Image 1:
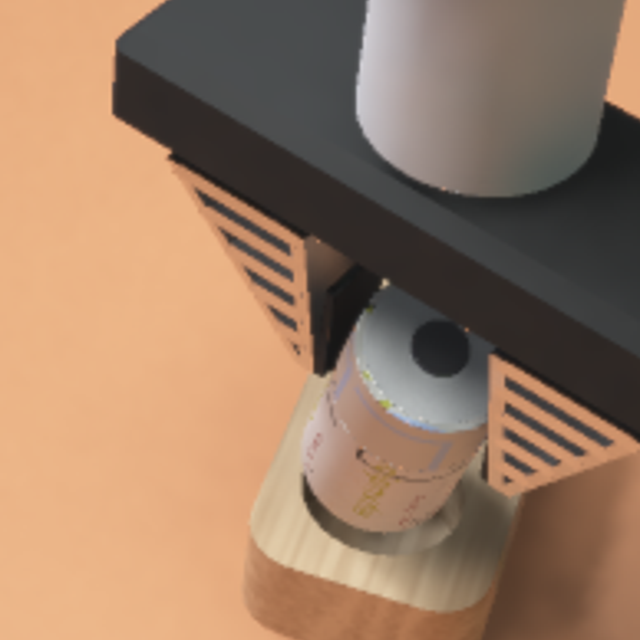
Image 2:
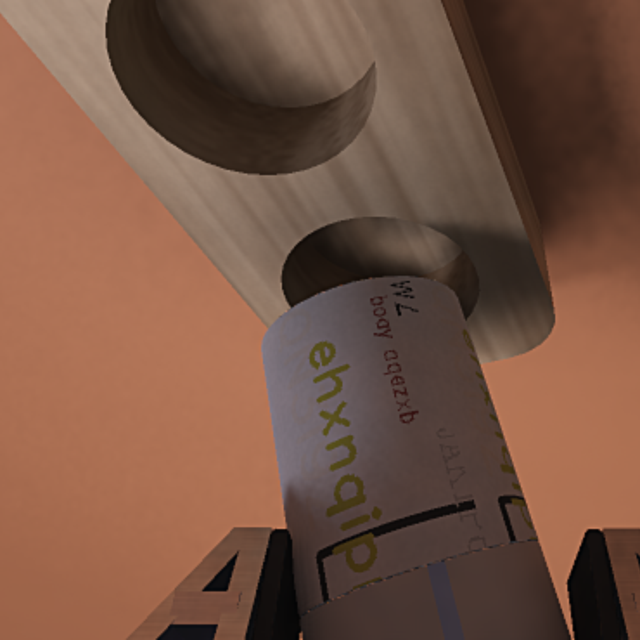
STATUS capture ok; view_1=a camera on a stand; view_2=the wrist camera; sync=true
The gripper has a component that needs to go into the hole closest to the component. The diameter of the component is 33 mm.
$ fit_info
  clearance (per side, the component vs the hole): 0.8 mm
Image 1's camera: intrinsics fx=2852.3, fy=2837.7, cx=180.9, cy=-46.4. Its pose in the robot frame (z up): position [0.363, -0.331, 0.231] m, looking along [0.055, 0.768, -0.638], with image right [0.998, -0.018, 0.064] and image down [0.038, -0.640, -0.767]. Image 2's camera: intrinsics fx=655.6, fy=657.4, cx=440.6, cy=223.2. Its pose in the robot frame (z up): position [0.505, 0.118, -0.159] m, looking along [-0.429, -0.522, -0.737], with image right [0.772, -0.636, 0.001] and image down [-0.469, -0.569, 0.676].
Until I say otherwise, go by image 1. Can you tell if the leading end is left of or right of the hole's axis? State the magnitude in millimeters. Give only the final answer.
left, 2.0 mm

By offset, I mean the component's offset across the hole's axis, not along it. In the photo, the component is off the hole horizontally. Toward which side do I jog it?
The right side

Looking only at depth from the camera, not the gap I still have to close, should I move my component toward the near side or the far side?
Toward the near side.

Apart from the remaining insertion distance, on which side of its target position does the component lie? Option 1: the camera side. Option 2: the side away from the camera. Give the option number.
2

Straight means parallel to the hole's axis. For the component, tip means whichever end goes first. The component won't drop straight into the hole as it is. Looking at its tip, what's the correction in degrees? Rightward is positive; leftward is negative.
+8°

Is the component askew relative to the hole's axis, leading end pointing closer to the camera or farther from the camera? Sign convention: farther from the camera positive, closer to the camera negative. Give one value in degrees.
+20

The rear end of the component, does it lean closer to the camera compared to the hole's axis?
yes

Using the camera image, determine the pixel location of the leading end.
[378, 456]

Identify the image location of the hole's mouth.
[382, 490]

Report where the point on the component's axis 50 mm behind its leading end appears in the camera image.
[428, 370]

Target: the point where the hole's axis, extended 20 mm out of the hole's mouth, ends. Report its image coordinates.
[393, 427]

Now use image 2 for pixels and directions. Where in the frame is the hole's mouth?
[381, 290]

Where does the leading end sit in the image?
[363, 328]

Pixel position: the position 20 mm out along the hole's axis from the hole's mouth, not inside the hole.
[372, 388]

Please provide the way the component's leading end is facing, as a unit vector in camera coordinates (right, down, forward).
[-0.27, -0.80, 0.53]

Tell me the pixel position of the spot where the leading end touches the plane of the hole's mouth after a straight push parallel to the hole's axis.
[367, 289]

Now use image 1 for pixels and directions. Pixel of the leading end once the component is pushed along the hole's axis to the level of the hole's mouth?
[374, 483]
